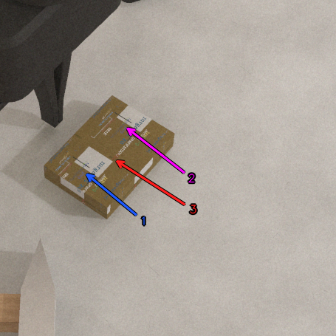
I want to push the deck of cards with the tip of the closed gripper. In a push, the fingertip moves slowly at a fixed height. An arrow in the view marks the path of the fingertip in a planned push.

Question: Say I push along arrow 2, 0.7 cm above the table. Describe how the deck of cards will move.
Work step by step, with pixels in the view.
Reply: The push goes from (183, 172) to (127, 128).
In the view, it goes mostly left.
The center of mass is at (109, 155).
The push's line passes above the center of mass.
Pushing left, above the center of mass, turns it counterclockwise.
Answer: It slides, and turns counterclockwise by about 40° (seen from above).
